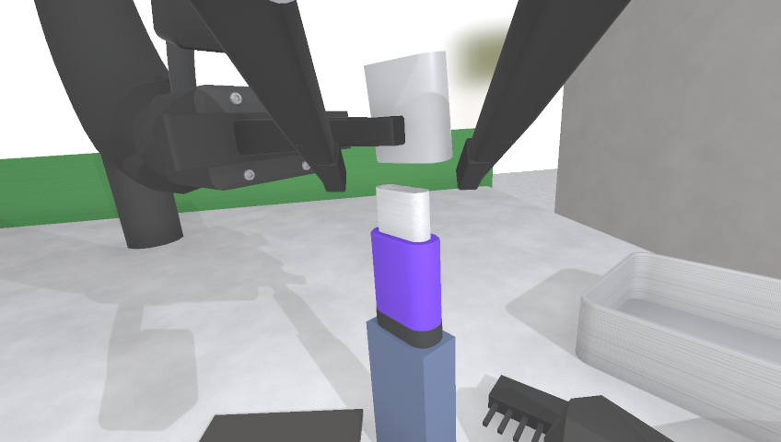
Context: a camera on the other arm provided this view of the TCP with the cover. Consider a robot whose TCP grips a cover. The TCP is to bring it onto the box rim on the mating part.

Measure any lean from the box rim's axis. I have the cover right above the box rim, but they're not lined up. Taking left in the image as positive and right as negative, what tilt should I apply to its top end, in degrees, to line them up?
-4°

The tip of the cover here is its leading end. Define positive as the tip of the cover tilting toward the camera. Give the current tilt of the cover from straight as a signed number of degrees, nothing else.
-4

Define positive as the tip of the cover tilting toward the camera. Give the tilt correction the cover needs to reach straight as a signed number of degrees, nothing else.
4

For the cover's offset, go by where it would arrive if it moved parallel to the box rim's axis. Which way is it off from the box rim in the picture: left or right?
Right
